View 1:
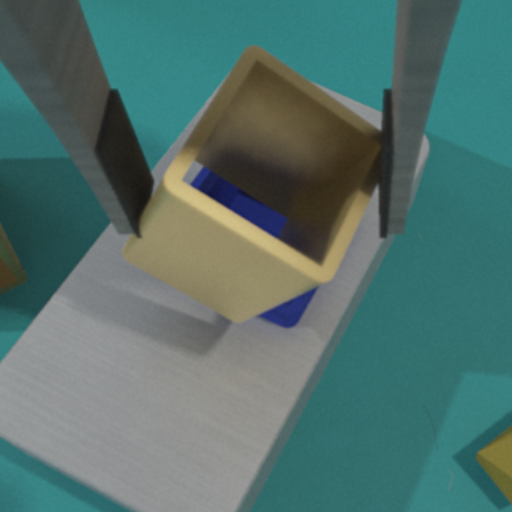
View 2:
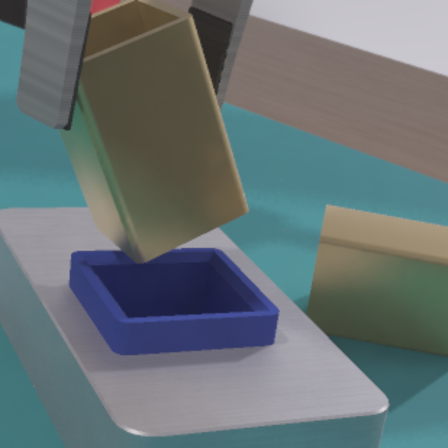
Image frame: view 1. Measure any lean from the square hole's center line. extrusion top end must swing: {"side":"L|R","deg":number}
{"side":"L","deg":18}

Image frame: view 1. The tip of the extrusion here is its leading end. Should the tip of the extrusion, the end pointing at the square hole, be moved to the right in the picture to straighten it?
Yes

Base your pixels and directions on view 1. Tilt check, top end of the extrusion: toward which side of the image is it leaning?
Right

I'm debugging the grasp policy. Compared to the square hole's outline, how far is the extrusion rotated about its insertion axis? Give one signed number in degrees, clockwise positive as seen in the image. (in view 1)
-4°

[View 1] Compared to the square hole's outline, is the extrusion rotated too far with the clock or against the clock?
against

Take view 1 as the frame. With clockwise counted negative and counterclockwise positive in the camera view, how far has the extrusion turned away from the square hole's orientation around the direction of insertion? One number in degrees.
+4°

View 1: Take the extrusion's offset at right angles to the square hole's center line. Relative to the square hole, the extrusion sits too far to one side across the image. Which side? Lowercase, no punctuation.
left

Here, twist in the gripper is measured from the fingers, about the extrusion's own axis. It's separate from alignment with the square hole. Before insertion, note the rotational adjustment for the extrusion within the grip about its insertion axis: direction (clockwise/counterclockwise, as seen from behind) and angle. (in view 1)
Counterclockwise, 26°

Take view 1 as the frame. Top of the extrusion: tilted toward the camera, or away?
Toward

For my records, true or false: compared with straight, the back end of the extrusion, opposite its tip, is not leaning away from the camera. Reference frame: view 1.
True

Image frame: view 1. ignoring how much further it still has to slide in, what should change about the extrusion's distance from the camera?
make it farther

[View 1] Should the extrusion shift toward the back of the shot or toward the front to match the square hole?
Toward the back

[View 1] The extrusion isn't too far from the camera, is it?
No, it isn't.
